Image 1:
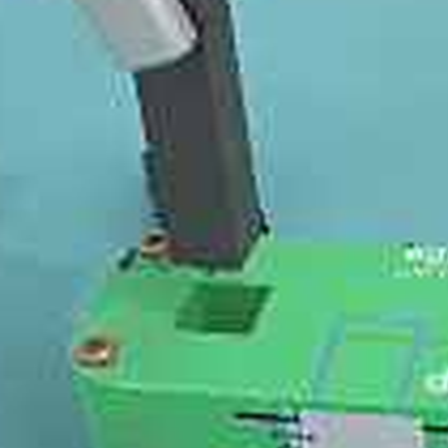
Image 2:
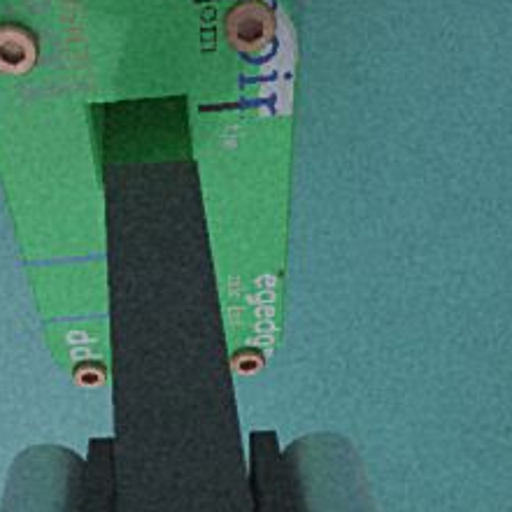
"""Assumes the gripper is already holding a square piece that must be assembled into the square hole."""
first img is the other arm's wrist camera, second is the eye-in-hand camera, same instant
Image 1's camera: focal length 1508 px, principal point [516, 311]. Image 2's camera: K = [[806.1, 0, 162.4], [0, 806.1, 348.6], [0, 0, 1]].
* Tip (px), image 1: [217, 248]
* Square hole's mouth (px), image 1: [222, 304]
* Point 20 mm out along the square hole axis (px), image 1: [199, 184]
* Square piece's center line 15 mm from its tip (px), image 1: [201, 152]
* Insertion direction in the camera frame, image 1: [0.03, 0.79, 0.62]
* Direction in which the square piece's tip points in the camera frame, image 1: [0.02, 0.80, 0.59]
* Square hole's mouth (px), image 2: [144, 143]
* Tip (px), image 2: [152, 199]
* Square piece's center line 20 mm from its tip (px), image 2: [166, 338]
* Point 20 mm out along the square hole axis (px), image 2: [149, 264]
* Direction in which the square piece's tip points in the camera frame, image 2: [-0.07, -0.76, 0.64]
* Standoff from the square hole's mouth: 9 mm
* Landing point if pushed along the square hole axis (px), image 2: [149, 147]
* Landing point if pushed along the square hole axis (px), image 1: [227, 302]
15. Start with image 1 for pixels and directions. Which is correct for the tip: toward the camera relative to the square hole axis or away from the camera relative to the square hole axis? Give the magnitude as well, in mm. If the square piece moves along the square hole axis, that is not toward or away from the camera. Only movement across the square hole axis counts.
0 mm
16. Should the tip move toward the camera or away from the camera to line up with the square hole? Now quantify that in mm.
0 mm
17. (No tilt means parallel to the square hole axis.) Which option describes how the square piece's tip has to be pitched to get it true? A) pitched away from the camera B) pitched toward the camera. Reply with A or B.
A
